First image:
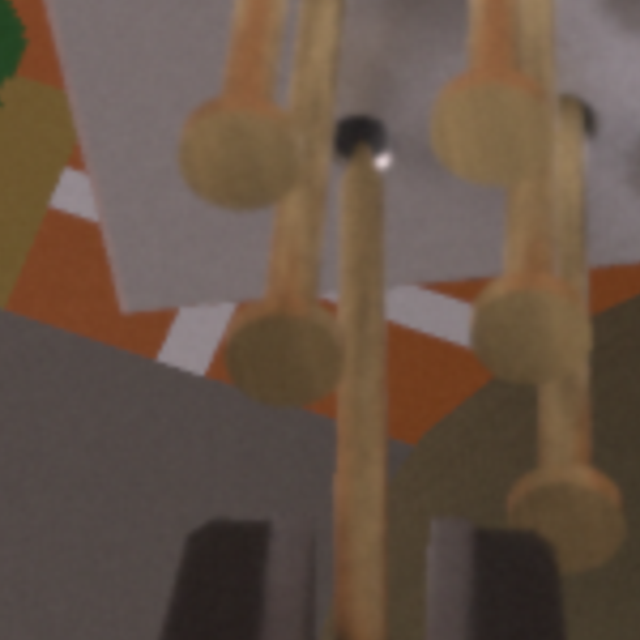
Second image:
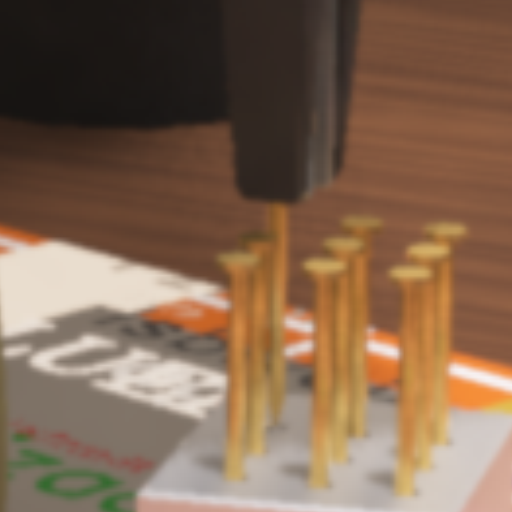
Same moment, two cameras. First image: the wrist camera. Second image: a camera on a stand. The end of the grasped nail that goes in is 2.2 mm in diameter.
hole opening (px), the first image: (360, 143)
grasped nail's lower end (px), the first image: (362, 142)
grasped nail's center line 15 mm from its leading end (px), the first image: (362, 358)
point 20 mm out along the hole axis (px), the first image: (335, 443)
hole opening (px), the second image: (274, 426)
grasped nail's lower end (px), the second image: (275, 425)
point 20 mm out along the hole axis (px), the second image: (277, 264)
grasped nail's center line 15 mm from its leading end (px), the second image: (276, 306)
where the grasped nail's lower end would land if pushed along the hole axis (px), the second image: (275, 427)
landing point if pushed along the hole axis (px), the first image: (362, 140)
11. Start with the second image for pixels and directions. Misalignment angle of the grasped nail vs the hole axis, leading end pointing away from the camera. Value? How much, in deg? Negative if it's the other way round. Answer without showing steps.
3.0
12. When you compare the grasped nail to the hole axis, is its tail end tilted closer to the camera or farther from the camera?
closer
